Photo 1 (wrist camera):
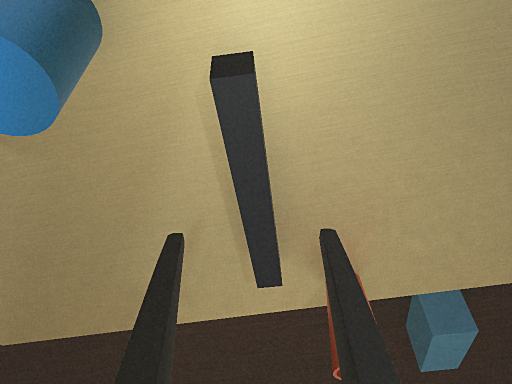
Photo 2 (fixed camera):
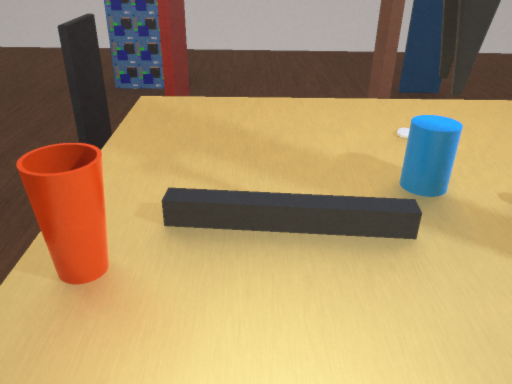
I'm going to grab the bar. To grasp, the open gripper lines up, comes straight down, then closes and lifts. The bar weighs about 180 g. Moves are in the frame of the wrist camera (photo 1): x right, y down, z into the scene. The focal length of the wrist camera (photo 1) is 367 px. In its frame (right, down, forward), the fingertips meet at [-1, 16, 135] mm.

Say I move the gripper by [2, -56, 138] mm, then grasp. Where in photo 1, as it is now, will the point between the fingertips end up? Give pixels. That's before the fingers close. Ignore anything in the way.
[256, 138]

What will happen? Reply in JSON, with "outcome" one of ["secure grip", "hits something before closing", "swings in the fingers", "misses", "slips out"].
{"outcome": "secure grip"}
